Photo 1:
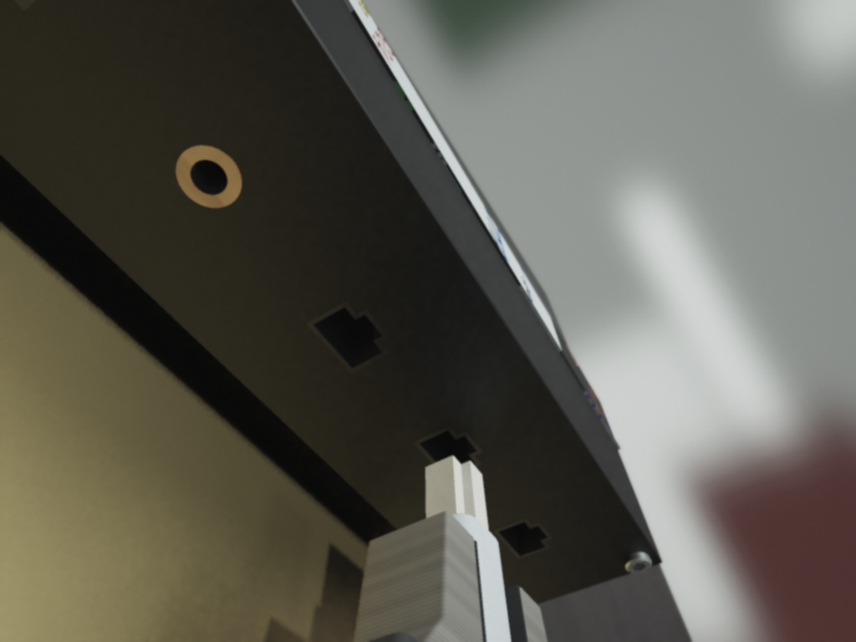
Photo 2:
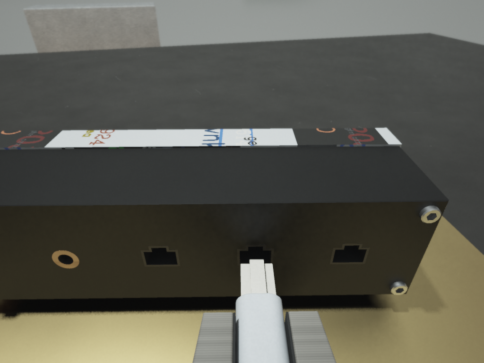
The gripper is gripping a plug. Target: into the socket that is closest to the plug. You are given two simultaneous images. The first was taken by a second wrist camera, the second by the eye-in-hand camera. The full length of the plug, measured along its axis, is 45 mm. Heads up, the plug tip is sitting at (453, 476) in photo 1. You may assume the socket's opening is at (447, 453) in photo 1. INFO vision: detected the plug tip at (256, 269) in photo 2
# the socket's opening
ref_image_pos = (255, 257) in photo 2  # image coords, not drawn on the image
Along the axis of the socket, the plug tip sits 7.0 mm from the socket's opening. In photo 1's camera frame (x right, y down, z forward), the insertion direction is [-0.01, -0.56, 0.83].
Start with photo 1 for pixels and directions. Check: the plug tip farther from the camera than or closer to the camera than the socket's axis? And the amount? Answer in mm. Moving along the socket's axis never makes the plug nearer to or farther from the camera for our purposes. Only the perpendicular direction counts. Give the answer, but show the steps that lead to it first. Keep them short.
Photo 1: tip at (453, 476), socket at (447, 453)
Photo 2: tip at (256, 269), socket at (255, 257)
Let g be the gap along the axis, d the offset away from photo 1's camera, and s the offset to the right in photo 1
s ≈ 0.9 mm
In photo 1 it looks 4.8 mm out along the axis: 0.74 g + 0.68 d = 4.8
In photo 2 it looks 0.0 mm across the axis (right is positive): 0.85 d + 0.53 s = 0.0
Solving: g = 7.0 mm, d = -0.6 mm
Answer: closer, 0.6 mm
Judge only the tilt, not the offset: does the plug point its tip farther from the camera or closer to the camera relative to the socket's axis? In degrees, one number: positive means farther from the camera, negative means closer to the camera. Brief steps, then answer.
Tip at (453, 476)
10 mm back along its center line: (455, 516)
If it were straight, that would be at (455, 516)
The difference has a component of 0.0 px farther from the camera
At about 3.21 px/mm, that's 0.0 / 3.21 = 0.0 mm
Its back end leans asin(0.0 / 10) = 0° that way
Answer: 0
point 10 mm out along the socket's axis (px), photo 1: (449, 489)
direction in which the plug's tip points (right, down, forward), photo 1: [-0.01, -0.56, 0.83]
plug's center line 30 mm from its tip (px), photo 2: (261, 349)
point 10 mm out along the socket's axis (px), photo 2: (256, 277)
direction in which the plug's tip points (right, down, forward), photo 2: [-0.01, -0.56, 0.83]
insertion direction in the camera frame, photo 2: [-0.01, -0.56, 0.83]
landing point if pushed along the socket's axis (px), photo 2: (255, 255)
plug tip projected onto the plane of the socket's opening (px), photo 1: (451, 451)
